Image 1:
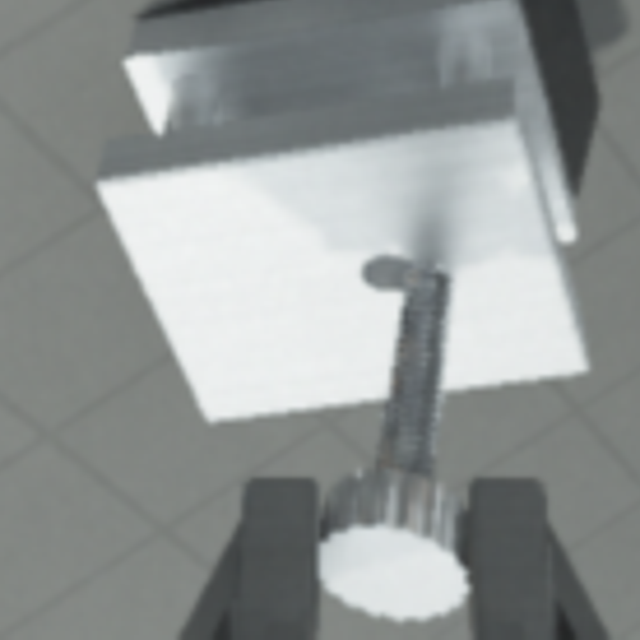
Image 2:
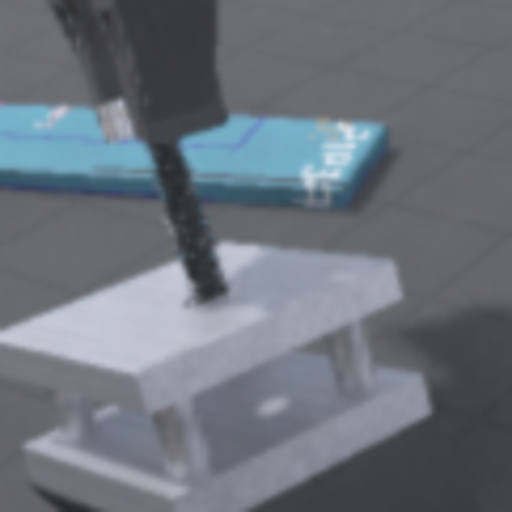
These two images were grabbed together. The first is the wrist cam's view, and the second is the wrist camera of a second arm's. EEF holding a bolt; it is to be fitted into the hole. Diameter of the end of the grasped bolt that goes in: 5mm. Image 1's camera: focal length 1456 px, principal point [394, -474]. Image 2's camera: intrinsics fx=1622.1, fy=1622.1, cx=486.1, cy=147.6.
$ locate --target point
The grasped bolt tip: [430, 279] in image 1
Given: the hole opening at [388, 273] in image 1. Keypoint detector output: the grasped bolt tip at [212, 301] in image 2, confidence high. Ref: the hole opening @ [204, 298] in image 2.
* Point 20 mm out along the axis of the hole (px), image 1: [381, 497]
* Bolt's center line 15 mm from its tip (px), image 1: [408, 441]
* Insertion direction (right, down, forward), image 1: [0.03, -0.44, 0.90]
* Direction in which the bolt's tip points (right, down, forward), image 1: [0.14, -0.44, 0.88]
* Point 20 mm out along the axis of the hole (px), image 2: [159, 137]
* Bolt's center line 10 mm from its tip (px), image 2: [186, 219]
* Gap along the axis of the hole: 0.4 mm
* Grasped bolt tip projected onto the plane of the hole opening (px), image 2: [213, 304]
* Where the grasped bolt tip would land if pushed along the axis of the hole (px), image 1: [430, 275]
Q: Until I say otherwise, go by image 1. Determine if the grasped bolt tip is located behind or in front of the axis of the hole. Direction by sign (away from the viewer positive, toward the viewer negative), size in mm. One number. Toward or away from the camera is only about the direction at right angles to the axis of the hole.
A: +0.1
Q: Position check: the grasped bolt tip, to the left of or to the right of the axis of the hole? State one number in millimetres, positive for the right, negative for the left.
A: +3.9
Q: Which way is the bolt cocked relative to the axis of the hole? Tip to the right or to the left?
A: Right
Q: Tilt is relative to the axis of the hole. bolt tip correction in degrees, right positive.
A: -7
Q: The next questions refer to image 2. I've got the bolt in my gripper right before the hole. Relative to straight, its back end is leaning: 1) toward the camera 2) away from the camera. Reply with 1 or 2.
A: 2
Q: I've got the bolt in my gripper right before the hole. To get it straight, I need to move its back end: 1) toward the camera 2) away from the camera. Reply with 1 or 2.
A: 1
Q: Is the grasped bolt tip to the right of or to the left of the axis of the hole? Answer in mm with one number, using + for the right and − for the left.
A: +0.8
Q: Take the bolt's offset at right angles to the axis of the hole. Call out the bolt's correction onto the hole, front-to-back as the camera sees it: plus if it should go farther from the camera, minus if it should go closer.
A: +3.8 mm
